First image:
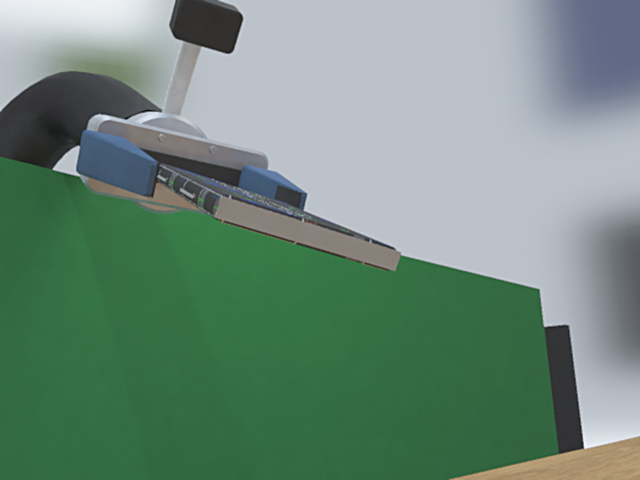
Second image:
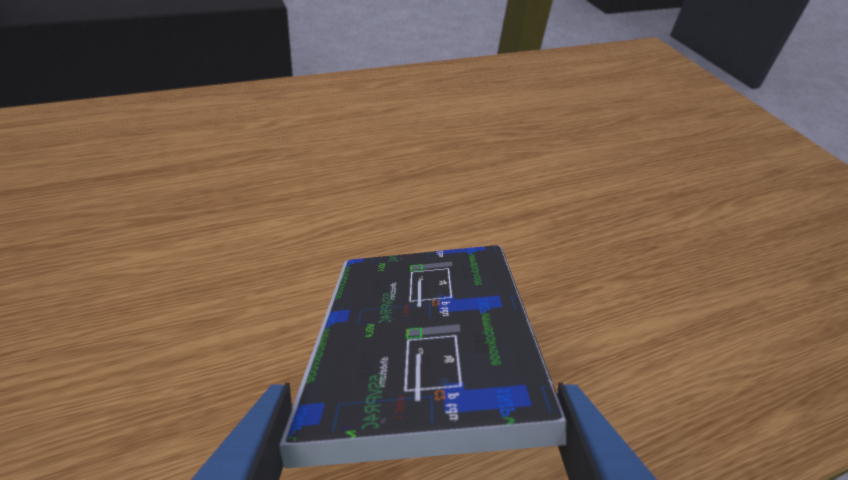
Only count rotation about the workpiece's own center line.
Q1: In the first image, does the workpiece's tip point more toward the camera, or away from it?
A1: Toward
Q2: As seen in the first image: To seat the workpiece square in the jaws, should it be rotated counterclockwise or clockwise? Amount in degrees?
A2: Counterclockwise, 6 deg
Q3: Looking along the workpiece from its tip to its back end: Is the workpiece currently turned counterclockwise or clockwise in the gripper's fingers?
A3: Clockwise
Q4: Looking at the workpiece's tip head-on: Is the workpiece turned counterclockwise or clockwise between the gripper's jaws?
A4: Clockwise
